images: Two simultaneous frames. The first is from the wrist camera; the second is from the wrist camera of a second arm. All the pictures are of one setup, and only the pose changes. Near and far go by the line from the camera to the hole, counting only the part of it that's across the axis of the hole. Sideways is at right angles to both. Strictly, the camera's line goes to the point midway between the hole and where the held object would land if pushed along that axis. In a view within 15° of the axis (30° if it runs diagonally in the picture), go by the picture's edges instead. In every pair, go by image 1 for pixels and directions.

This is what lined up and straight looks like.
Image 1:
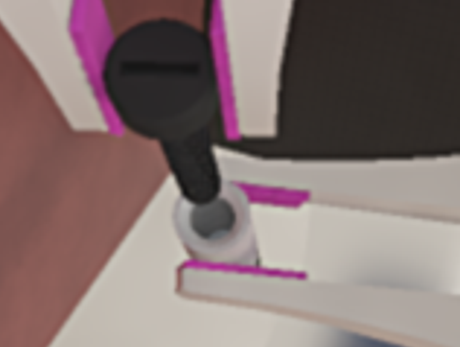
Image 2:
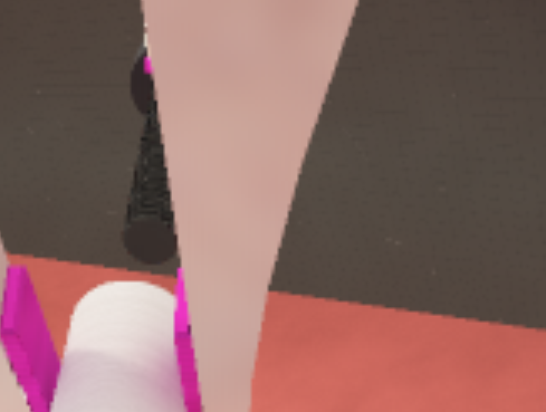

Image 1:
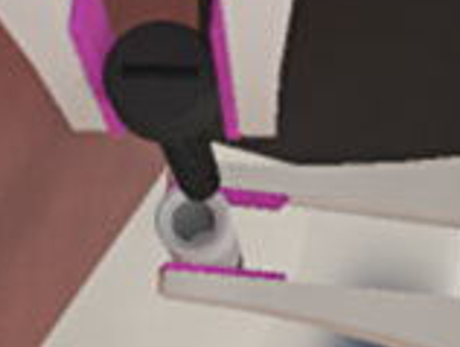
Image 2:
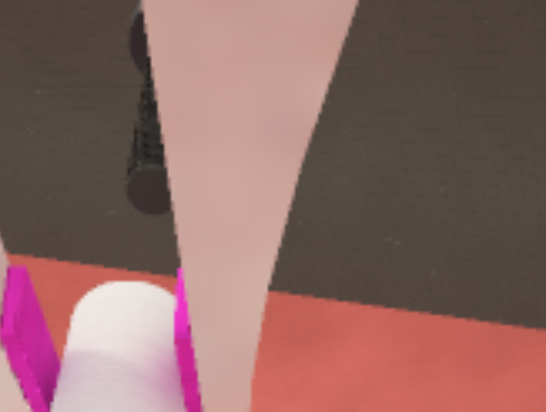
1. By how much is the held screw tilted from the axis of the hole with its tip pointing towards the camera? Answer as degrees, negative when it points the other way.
-1
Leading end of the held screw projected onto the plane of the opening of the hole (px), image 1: (213, 218)

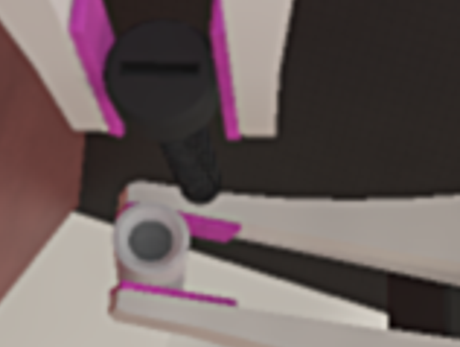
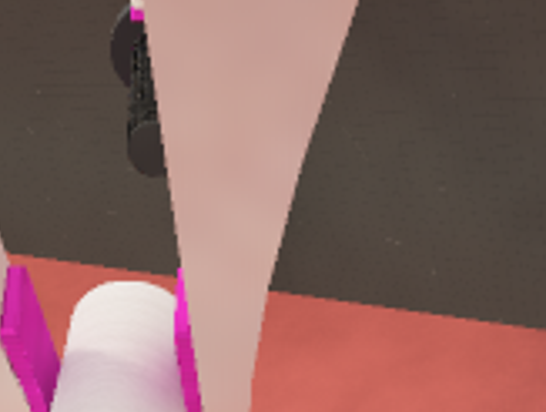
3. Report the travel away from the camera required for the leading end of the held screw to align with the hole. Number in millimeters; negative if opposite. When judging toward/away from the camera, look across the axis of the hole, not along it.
-0.6
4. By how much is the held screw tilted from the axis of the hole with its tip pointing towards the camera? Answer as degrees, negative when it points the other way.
-6
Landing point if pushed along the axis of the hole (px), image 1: (194, 237)

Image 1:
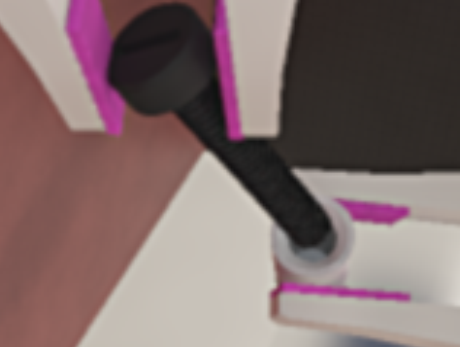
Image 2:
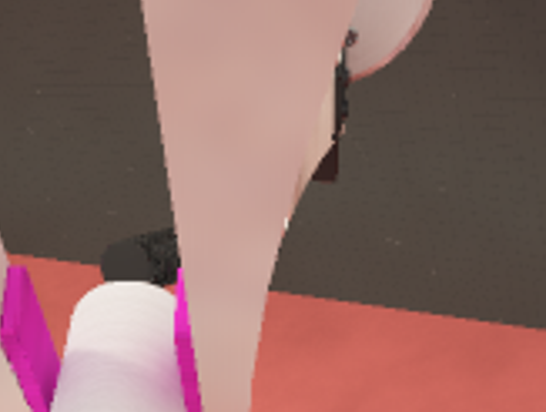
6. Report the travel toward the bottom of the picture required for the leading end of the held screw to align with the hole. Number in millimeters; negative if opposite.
-2.7
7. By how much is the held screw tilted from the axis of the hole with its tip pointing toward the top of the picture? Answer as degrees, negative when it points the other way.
-17
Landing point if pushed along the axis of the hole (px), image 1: (311, 249)
